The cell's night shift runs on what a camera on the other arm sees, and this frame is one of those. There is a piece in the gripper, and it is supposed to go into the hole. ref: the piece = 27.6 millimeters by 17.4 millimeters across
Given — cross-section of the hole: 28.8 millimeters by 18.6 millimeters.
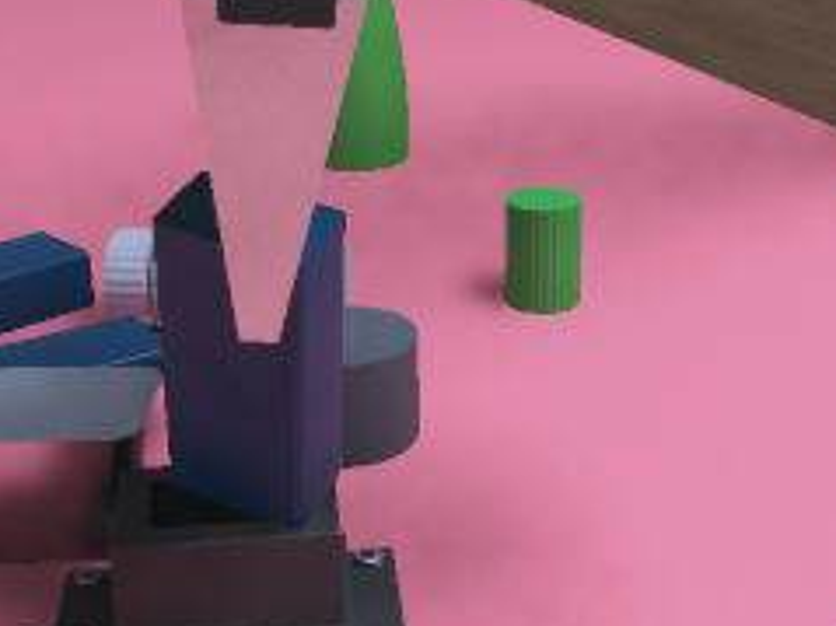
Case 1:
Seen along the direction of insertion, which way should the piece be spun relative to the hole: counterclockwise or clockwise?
It should be spun counterclockwise.

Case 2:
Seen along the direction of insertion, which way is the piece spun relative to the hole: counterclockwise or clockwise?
It's spun clockwise.

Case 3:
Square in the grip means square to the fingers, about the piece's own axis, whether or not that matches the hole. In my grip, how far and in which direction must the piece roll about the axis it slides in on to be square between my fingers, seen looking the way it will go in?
29° counterclockwise

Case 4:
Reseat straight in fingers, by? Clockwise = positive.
-29°

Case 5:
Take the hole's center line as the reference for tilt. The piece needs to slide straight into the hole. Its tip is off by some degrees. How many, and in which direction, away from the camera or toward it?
17 degrees, away from the camera.

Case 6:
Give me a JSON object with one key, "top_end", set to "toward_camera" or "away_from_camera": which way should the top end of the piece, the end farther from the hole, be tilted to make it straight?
{"top_end": "away_from_camera"}

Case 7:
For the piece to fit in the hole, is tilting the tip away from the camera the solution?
No

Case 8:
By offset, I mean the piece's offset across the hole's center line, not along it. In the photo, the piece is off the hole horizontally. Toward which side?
The right side

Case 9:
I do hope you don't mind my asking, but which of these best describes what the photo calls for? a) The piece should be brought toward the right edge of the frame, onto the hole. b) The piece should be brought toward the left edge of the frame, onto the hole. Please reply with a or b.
b

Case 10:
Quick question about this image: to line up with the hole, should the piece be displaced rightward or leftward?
It should be displaced leftward.
